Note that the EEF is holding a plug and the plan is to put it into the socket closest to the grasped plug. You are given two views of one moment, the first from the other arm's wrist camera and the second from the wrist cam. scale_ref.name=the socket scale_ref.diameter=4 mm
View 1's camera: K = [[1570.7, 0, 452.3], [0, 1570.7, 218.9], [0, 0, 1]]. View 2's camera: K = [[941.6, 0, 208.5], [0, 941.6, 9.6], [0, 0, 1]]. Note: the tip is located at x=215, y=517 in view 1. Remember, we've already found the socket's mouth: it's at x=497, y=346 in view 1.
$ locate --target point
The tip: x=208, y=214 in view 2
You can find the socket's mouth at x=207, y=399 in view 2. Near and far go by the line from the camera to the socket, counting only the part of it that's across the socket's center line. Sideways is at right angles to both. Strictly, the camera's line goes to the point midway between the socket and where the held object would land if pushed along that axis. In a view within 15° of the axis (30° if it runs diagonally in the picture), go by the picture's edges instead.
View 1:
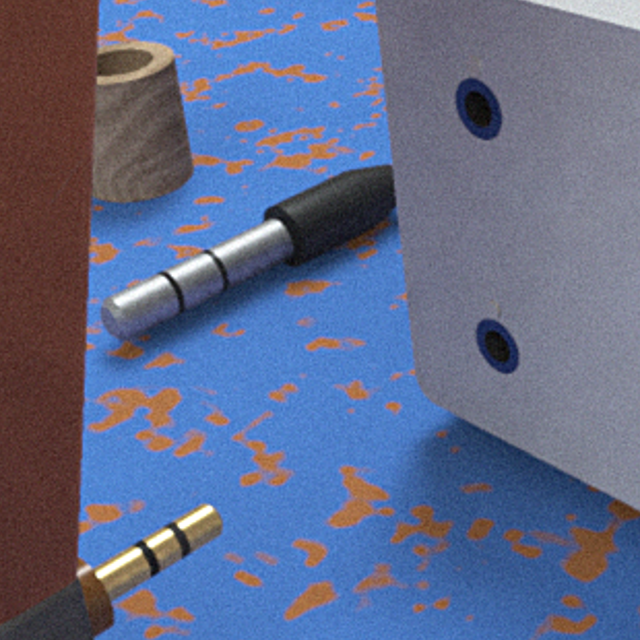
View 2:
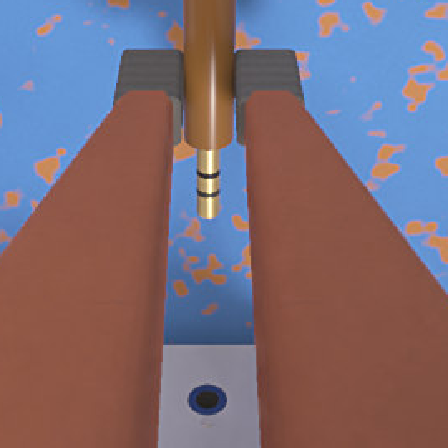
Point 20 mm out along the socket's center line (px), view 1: x=362, y=428
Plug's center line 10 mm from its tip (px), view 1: x=128, y=569
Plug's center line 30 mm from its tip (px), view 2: x=209, y=40
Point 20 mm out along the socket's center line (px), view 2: x=207, y=309
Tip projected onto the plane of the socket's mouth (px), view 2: x=208, y=399
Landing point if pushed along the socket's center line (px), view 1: x=496, y=346
